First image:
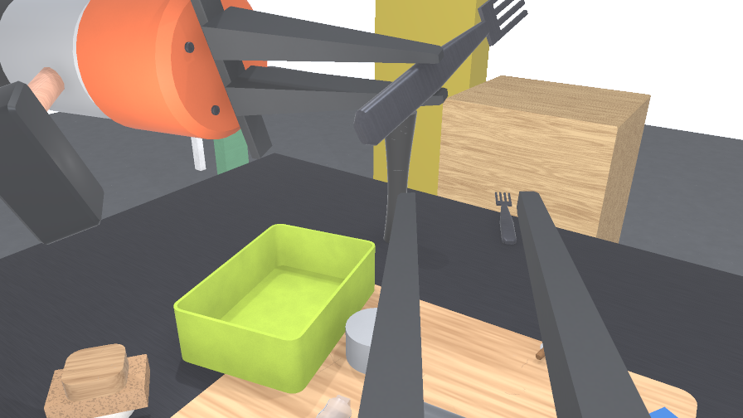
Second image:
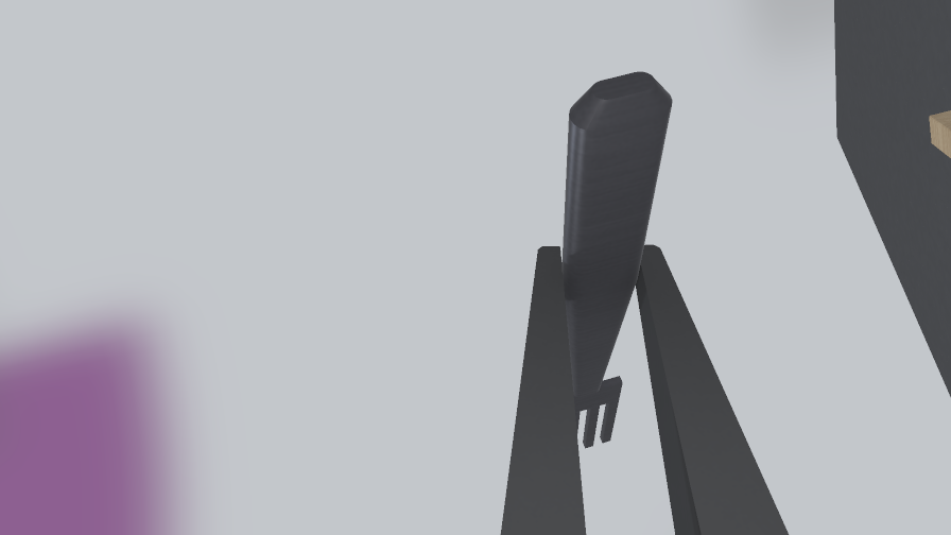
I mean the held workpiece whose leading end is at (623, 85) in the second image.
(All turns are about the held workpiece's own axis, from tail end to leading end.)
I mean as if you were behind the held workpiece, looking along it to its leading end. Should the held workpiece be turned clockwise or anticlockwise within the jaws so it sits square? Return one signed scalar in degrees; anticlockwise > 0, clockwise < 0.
17

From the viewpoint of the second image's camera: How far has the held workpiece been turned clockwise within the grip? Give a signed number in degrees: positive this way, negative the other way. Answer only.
-17

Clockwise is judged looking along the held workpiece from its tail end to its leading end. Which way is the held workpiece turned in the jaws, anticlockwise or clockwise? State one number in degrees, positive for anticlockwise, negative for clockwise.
-17
